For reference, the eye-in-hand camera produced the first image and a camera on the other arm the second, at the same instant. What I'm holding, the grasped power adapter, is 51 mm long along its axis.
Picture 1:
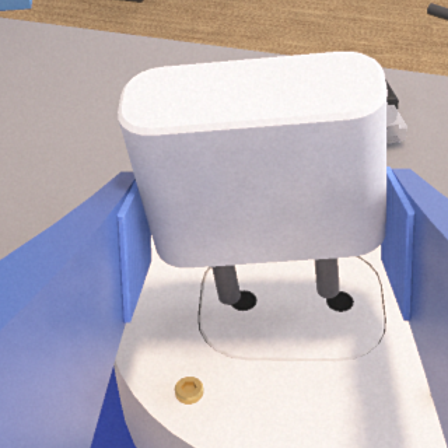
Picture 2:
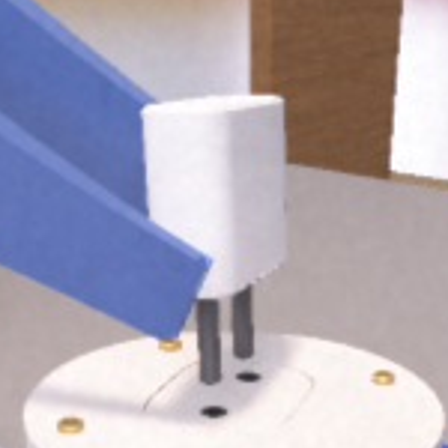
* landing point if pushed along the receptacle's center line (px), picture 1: [278, 308]
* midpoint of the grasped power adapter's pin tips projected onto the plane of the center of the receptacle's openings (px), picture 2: [227, 387]
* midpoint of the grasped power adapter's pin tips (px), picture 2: [227, 369]

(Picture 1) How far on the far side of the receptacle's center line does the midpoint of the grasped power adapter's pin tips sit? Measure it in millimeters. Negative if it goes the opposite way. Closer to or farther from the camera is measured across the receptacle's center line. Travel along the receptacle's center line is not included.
-1.9

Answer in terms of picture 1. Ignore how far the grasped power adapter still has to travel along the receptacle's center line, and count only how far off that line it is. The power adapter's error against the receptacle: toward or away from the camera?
Toward

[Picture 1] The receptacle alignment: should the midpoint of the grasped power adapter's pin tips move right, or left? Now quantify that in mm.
right, 2.5 mm

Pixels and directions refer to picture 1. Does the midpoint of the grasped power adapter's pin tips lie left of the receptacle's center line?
yes
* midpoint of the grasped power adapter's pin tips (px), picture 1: [278, 294]
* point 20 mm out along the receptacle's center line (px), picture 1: [292, 227]
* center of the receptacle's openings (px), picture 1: [291, 300]
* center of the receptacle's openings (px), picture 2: [232, 393]

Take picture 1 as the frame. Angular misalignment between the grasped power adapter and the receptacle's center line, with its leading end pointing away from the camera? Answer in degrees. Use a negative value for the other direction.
5

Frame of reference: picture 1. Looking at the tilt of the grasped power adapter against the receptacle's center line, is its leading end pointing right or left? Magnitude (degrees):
right, 5°

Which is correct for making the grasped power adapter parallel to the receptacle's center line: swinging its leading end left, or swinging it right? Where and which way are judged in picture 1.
left
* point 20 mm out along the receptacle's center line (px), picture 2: [232, 297]

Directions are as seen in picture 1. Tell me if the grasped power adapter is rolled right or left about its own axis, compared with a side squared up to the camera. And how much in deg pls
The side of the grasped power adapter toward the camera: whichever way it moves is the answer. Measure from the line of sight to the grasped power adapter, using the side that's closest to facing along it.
left, 5°
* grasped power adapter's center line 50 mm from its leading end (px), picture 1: [250, 91]
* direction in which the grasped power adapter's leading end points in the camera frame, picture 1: [0.11, 0.71, 0.70]
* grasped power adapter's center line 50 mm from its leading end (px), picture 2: [217, 104]

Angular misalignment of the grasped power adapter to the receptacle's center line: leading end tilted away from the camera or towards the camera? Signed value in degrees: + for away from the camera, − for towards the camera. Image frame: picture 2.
-6

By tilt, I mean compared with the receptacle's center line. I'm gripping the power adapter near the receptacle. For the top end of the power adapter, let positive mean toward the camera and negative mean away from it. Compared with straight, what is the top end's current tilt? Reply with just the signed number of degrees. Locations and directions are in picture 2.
-6
